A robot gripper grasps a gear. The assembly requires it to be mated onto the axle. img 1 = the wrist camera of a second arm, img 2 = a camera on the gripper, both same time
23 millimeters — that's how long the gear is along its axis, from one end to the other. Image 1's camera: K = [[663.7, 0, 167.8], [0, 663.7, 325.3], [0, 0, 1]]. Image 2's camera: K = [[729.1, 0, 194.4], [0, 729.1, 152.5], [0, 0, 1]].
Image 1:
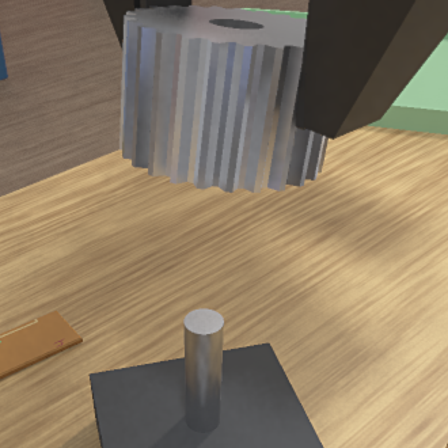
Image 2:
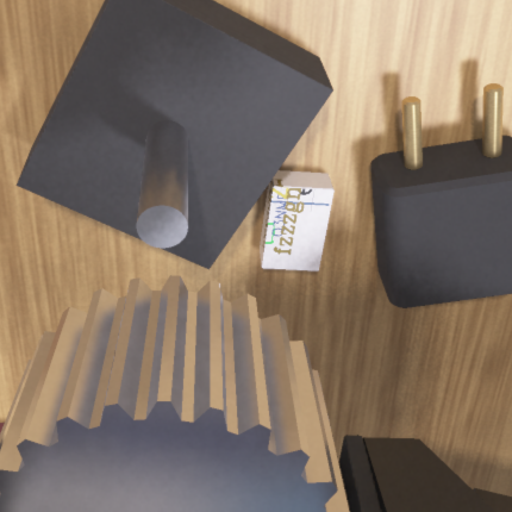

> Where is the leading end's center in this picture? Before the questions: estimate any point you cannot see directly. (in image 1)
(220, 153)

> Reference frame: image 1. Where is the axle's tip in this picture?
(203, 321)

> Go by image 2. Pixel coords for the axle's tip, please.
(162, 227)

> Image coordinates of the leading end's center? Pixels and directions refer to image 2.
(171, 407)

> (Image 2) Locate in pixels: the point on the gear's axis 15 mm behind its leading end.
(165, 497)

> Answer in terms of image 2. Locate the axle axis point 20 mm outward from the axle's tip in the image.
(157, 298)

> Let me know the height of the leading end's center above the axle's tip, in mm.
43.4 mm

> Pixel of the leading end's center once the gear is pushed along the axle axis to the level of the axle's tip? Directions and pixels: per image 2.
(177, 221)

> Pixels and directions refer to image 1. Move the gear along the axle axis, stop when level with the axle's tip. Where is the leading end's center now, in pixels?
(215, 324)

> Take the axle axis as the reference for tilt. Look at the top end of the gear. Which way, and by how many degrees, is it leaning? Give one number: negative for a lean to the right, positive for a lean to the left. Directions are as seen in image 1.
-5.4°

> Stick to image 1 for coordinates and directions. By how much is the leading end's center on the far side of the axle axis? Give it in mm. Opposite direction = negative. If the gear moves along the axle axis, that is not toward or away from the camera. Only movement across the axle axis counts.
-1.0

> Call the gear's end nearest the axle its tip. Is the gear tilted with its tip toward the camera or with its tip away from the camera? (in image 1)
It's tilted 7.4° with its tip toward the camera.

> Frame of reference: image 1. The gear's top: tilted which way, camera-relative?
Away from the camera.
